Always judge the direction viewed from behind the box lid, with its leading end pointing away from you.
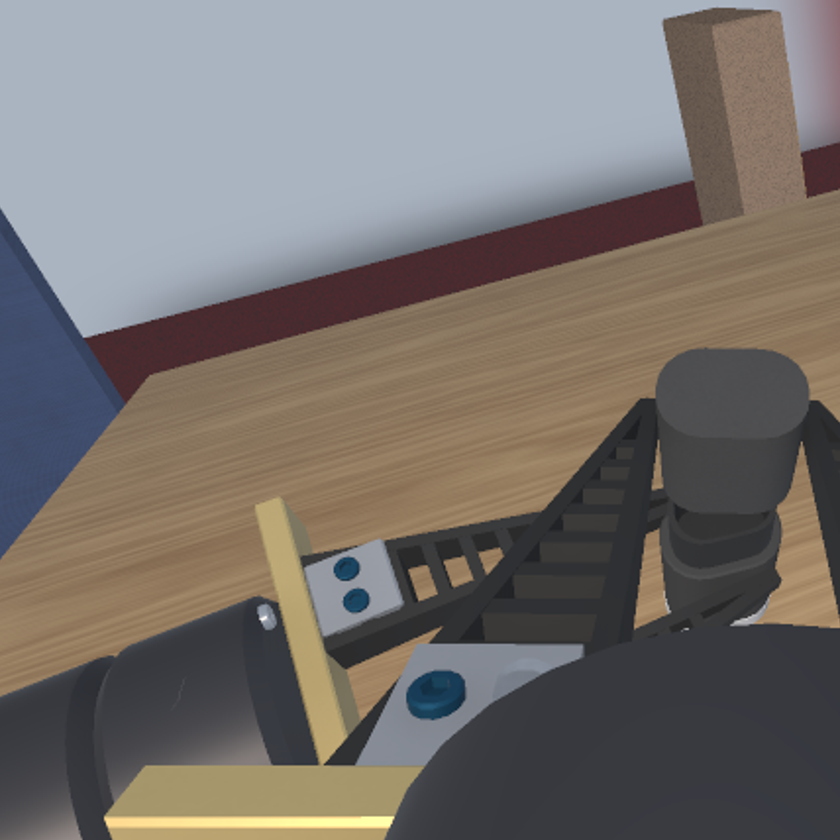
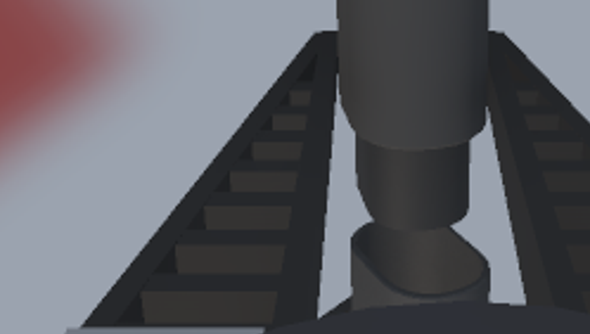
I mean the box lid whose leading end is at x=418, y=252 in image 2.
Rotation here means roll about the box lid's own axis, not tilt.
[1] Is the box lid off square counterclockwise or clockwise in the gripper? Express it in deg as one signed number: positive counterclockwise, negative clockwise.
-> 0
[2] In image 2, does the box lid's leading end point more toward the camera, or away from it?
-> toward
